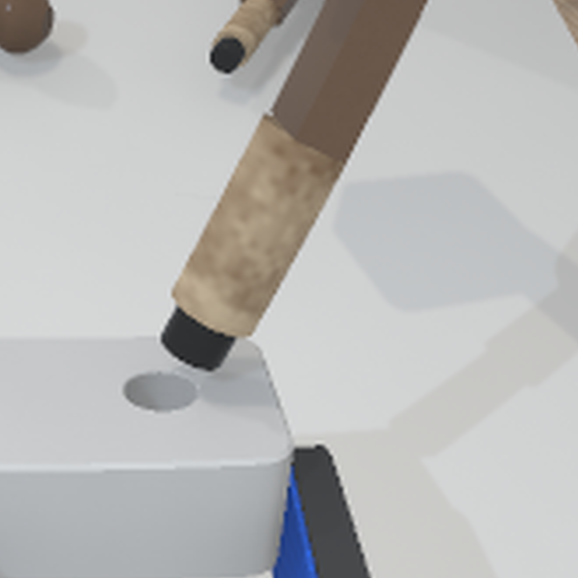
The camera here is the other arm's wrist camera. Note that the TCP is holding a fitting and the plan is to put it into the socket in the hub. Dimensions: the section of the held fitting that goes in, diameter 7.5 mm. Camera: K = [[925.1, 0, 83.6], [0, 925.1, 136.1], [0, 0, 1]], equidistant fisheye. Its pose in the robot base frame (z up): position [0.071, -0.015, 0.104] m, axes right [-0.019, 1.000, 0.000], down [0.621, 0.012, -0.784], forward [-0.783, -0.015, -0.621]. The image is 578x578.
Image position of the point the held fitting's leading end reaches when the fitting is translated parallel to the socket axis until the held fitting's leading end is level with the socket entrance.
(188, 377)

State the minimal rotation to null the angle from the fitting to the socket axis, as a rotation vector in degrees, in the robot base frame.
[23, 3, 9]

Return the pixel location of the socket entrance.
(161, 389)

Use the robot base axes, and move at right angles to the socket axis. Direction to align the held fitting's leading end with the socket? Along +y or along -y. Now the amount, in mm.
3 mm -y

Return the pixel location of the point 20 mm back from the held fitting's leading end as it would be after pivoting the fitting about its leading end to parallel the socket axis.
(198, 179)

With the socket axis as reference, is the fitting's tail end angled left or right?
right

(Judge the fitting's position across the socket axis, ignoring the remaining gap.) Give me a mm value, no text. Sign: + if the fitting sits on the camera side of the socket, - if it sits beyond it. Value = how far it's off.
-3

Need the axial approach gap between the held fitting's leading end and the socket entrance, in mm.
3

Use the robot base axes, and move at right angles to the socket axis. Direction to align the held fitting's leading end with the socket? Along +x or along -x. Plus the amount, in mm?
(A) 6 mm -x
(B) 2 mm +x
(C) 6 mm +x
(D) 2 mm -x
B

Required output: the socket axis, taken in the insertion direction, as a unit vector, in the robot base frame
[0.36, 0.01, -0.93]

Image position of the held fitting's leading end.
(190, 351)

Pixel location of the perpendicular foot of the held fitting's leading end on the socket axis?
(162, 363)

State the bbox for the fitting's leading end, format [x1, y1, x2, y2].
[159, 332, 220, 371]

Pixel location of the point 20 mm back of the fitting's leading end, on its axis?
(276, 193)

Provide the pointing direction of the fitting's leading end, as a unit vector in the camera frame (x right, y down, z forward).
[-0.41, 0.88, 0.23]

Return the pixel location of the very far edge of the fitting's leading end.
(189, 337)

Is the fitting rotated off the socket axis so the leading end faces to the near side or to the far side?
near side

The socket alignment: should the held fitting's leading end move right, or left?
left

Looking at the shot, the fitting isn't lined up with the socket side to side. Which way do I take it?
Left
